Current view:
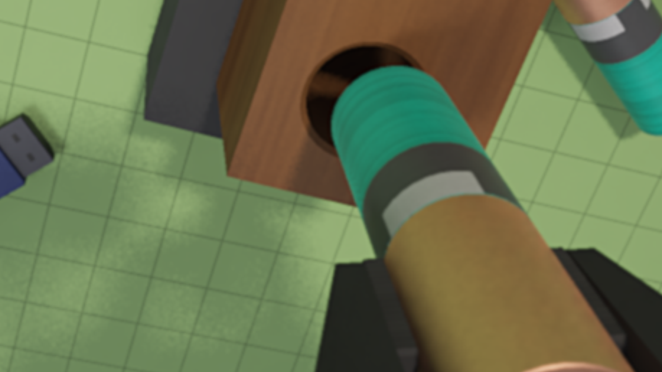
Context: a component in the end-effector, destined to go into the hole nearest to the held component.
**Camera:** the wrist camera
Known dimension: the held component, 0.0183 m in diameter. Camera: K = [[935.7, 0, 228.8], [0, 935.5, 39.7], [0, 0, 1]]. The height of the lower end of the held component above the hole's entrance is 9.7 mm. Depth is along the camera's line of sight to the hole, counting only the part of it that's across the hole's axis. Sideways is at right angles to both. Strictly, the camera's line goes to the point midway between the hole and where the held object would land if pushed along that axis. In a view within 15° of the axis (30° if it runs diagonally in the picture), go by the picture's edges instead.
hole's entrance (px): [365, 103]
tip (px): [391, 121]
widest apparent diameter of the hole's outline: 120 px
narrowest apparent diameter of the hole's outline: 106 px
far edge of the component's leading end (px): [413, 168]
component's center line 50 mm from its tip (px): [500, 338]
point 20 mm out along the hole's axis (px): [393, 162]
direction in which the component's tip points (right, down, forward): [-0.06, -0.36, 0.93]
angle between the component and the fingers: 2°
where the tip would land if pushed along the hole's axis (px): [377, 94]
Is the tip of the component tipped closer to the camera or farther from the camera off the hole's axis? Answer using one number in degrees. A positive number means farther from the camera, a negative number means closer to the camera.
0
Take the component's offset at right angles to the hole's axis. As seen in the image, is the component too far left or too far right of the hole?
Too far right
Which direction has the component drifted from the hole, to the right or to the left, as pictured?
It has drifted to the right.
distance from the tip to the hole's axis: 2.4 mm
